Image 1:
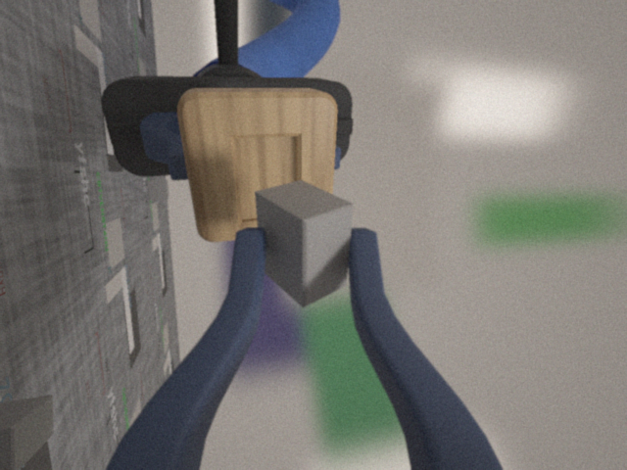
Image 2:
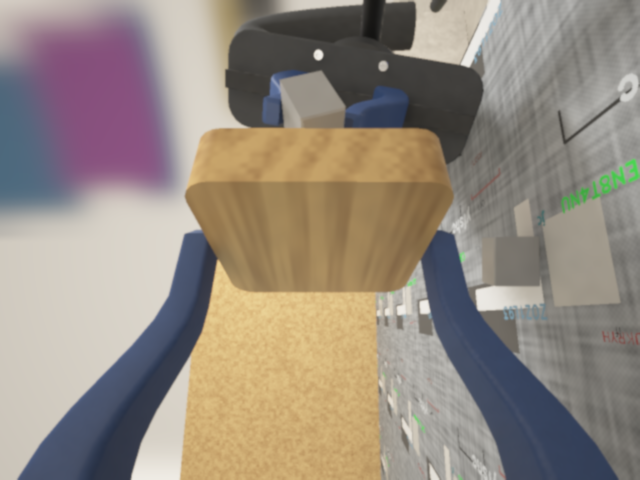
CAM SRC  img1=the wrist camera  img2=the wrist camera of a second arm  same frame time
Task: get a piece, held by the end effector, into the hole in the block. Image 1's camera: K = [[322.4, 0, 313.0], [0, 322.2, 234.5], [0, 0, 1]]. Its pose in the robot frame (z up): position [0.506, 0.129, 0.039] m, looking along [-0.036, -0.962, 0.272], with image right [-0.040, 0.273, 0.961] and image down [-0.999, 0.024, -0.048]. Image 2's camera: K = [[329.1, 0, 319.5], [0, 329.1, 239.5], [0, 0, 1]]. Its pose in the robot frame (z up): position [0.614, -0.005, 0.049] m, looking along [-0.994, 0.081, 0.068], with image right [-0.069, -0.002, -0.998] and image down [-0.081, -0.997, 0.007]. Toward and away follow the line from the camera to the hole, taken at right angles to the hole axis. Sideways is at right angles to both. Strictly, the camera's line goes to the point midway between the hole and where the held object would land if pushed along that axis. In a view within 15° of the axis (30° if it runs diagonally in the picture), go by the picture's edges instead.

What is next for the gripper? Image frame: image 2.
Tilt the piece's back end 22 deg right, pivoting on its leading end. Shift the piece 3 mm closer to the camera. Then guide it straight in.
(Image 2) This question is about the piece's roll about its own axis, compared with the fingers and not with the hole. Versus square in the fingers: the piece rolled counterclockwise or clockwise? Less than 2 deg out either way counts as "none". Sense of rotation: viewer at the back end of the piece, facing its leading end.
none
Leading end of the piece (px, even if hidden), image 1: [279, 224]
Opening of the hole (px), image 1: [269, 182]
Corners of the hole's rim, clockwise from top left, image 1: [234, 139], [298, 136], [298, 217], [242, 223]
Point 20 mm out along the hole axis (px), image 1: [280, 203]
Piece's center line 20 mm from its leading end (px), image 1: [323, 254]
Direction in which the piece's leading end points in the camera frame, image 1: [-0.62, -0.39, 0.68]
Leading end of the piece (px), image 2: [323, 144]
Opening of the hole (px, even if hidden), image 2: [316, 209]
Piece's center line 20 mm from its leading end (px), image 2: [303, 108]
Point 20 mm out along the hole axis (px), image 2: [316, 158]
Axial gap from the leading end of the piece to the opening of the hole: 29 mm
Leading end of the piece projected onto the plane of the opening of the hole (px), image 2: [323, 214]
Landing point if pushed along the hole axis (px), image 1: [263, 189]
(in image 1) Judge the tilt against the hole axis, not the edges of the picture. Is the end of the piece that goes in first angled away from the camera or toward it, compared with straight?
toward
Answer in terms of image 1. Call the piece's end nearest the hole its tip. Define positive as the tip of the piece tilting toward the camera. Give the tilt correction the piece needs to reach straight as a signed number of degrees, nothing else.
-9
